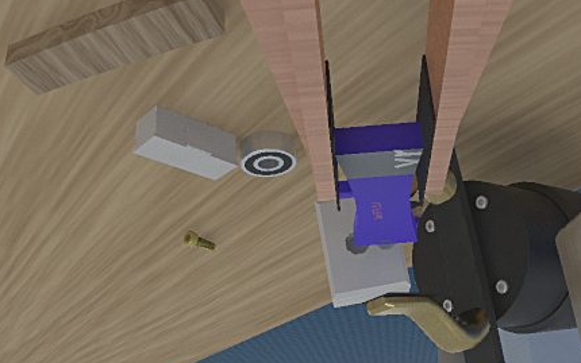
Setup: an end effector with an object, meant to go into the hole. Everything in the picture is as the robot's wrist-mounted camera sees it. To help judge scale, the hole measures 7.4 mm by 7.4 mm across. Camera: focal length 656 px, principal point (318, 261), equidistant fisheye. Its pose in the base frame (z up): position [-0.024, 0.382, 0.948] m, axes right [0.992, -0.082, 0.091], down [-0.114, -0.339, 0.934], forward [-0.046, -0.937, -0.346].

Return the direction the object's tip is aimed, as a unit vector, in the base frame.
[0.04, -1.00, -0.05]
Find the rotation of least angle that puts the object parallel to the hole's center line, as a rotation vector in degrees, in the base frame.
[3, 0, -2]
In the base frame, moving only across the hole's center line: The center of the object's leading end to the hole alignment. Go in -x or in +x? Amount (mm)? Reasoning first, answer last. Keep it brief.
Move right ≈ -9.1 mm, along [0.99, -0.01, 0.14]
Move away from the camera ≈ -0.9 mm, along [0.14, 0.11, -0.98]
x: -9.1 × 0.99 + -0.9 × 0.14 = -9.1 mm
Answer: -x, 9.1 mm
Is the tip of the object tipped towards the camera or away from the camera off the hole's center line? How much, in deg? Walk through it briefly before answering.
Tip at (385, 240)
50 mm back along its center line: (380, 176)
If it were straight, that would be at (390, 185)
The difference has a component of 9.3 px away from the camera
At about 3.76 px/mm, that's 9.3 / 3.76 = 2.5 mm
Its tail end leans asin(2.5 / 50) = 3° that way, so its tip points towards the camera
Answer: towards, 3 degrees
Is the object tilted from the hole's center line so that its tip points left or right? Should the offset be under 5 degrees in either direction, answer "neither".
neither
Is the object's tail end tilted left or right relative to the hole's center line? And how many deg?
left, 3 degrees
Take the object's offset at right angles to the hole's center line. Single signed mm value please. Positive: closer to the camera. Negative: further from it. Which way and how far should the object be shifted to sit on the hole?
0.9
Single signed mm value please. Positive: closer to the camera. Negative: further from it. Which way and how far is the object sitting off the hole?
-0.9
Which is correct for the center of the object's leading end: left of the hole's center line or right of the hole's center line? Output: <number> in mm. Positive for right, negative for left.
9.1
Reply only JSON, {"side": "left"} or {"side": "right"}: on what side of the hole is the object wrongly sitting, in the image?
{"side": "right"}
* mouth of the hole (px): (357, 242)
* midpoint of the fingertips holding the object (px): (377, 178)
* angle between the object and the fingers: 6 degrees
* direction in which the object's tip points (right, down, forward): [0.12, 0.29, 0.95]
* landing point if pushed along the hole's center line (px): (385, 240)
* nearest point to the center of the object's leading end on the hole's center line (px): (357, 242)
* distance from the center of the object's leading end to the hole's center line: 9.1 mm
